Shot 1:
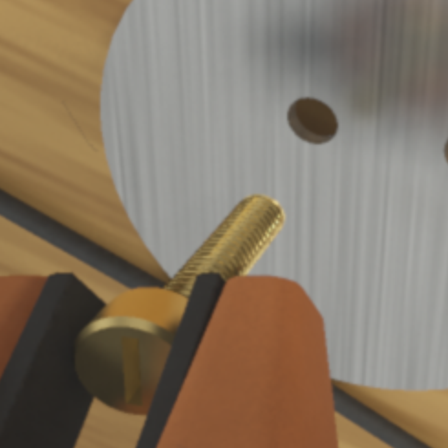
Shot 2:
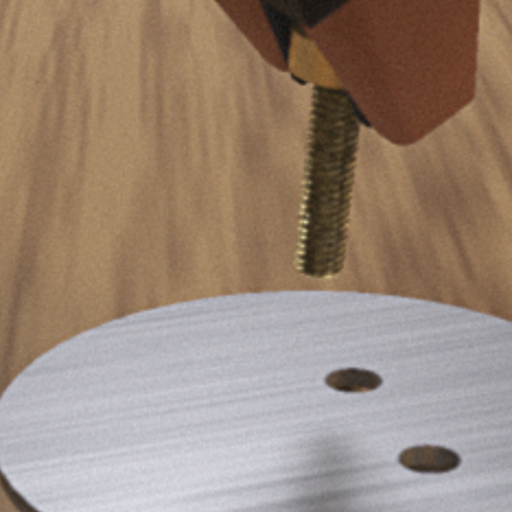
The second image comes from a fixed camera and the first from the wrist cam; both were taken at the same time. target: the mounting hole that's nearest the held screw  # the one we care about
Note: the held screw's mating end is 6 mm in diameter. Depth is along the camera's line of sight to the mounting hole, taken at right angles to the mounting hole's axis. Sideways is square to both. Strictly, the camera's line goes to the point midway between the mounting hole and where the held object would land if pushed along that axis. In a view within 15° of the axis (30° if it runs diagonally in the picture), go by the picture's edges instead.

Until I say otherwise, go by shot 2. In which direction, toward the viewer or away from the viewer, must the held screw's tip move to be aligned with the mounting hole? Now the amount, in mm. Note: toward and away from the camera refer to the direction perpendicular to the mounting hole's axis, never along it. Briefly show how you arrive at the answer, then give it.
Shot 2: leading end at (317, 268), mounting hole at (353, 380)
Shot 1: leading end at (261, 214), mounting hole at (312, 121)
Let g be the gap along the axis, d the offset away from shot 2's camera, and s the offset to the right in shot 2
s ≈ -4.5 mm
In shot 2 it looks 12.8 mm out along the axis: 0.9 g + 0.43 d = 12.8
In shot 1 it looks 3.6 mm across the axis (down is positive): -0.97 d - 0.23 s = 3.6
Solving: g = 15.5 mm, d = -2.6 mm
=> 2.6 mm away
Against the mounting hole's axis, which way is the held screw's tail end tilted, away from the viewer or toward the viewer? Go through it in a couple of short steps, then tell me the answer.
If it were straight, the held screw would be seen about 68° from end-on
It's seen about 65° from end-on
Its tail end leans 68 - 65 = 3° toward the viewer, so its leading end points away from the viewer
=> Toward
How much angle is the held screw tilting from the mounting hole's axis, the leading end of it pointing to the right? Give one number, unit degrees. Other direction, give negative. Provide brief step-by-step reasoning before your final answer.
Leading end at (317, 268)
20 mm back along its center line: (336, 105)
If it were straight, that would be at (320, 101)
The difference has a component of 15.5 px to the right
At about 9.02 px/mm, that's 15.5 / 9.02 = 1.7 mm
Its tail end leans asin(1.7 / 20) = 5° that way, so its leading end points to the left
=> -5
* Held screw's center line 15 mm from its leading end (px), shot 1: (204, 283)
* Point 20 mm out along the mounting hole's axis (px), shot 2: (357, 224)
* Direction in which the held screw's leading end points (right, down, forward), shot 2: [-0.07, 0.85, 0.53]
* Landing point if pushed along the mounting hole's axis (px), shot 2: (315, 389)
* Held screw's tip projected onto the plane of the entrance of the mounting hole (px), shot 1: (316, 155)
